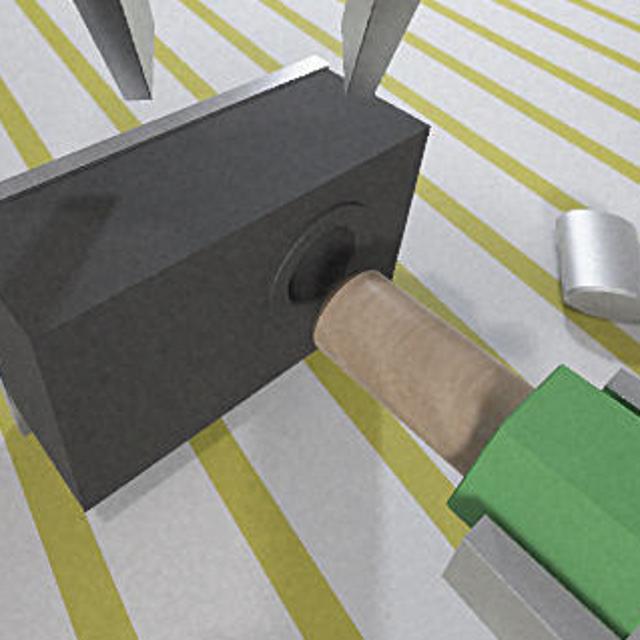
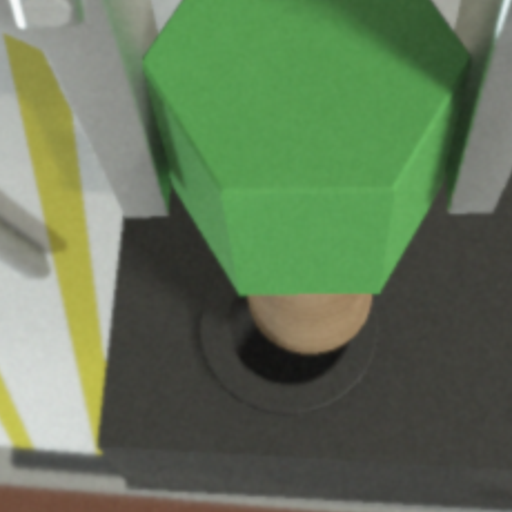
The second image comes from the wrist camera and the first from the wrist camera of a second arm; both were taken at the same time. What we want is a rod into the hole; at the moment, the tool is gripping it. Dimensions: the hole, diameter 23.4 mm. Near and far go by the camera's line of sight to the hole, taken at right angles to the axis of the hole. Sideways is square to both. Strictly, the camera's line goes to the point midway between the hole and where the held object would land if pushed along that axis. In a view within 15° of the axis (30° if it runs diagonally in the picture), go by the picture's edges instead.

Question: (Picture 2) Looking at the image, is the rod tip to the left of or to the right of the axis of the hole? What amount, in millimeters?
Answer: 4 mm right

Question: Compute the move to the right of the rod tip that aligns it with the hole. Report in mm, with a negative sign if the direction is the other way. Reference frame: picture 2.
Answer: -4

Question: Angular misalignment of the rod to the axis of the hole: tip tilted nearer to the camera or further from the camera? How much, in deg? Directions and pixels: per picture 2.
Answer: 1 degree further

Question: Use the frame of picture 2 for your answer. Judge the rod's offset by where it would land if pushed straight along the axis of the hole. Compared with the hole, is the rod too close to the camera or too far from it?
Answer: Too far

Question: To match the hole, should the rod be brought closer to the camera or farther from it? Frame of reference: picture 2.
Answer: Closer
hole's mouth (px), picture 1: (324, 266)
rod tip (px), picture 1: (342, 305)
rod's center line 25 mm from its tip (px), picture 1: (426, 373)
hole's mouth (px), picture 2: (288, 326)
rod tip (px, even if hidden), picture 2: (309, 298)
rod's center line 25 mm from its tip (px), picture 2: (309, 243)
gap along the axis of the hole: 11 mm
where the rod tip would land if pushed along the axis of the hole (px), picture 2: (310, 318)
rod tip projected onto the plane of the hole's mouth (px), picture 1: (311, 279)
